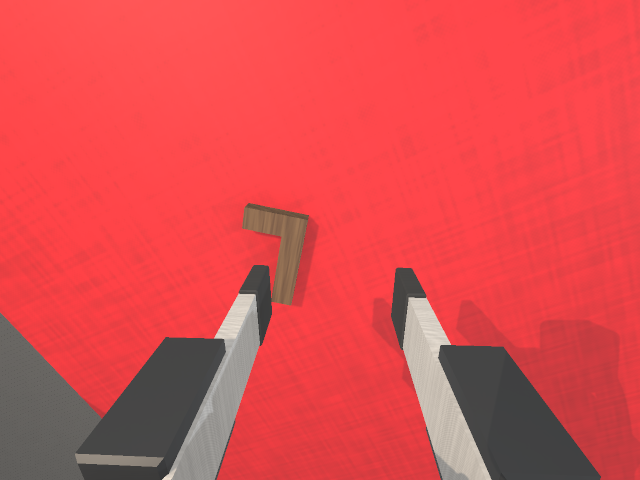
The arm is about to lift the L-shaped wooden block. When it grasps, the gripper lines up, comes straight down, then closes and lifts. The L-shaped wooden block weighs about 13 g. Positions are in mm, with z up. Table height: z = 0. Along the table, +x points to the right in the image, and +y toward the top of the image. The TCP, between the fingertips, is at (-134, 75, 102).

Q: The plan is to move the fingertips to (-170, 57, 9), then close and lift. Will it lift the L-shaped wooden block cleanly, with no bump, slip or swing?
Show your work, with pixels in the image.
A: Open fingertips: (249, 247) and (320, 249)
Their height above the table: 9 mm
Way in: clear.
The fingers overlap it by 3 mm from their tips.
Width at the pads: 20 mm
Once gripped, the pads press on it about 5° from head-on.
Weight: about 13 g
Center of mass: (282, 248), 7 mm horizontally from the middle of where it's gripped
The pads can hold that.
Answer: Yes

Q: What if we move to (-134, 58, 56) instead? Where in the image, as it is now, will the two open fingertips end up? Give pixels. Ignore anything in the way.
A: (287, 277) and (376, 278)

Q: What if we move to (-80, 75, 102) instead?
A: (390, 293) and (516, 295)

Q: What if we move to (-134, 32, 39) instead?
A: (291, 298) and (371, 300)

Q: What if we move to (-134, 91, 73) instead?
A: (279, 237) and (385, 238)

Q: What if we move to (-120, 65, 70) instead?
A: (307, 278) and (405, 280)

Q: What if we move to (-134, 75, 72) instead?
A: (281, 263) and (382, 264)

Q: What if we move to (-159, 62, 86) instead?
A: (230, 296) and (336, 298)

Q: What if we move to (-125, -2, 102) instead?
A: (294, 415) and (395, 419)
